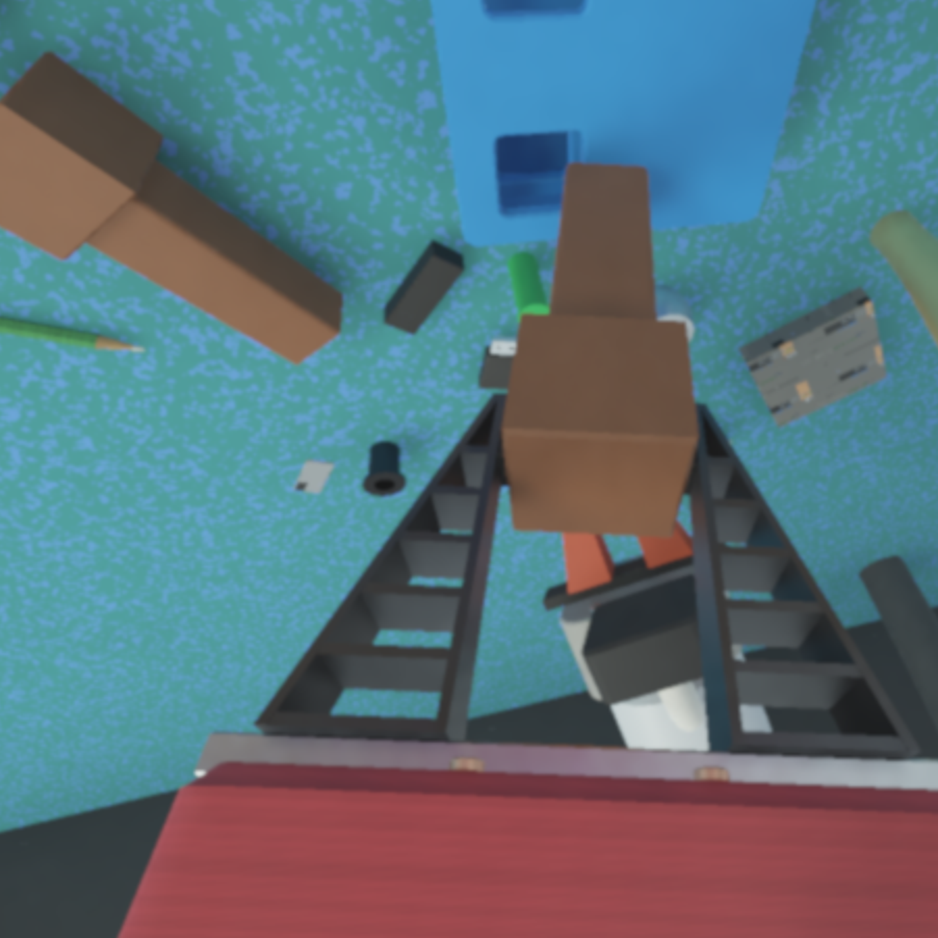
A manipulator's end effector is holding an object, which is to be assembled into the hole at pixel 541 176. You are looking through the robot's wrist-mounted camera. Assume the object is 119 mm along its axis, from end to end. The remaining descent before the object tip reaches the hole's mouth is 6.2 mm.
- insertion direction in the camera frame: [-0.22, -0.73, 0.65]
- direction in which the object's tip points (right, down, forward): [0.03, -0.73, 0.68]

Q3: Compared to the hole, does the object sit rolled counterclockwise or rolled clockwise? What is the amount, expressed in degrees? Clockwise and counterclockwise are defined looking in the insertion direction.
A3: 0°

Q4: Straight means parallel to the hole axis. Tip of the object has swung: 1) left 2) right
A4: 2
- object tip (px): [605, 201]

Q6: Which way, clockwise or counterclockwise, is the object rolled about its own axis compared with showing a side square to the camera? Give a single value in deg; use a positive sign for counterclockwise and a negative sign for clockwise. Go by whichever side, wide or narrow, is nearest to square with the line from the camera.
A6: -1
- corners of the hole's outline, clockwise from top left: [495, 137], [584, 131], [582, 210], [501, 217]
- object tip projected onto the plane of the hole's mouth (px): [601, 192]
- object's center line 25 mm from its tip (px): [604, 242]

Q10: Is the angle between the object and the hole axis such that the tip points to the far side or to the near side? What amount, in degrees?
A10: 5° to the far side

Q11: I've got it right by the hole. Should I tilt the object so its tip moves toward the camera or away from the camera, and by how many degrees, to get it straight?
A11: Tip toward the camera, 5°
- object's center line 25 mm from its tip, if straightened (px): [623, 242]

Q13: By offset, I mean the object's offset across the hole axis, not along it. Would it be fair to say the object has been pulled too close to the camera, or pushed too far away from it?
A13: pushed

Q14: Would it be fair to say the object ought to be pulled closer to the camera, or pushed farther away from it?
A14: pulled
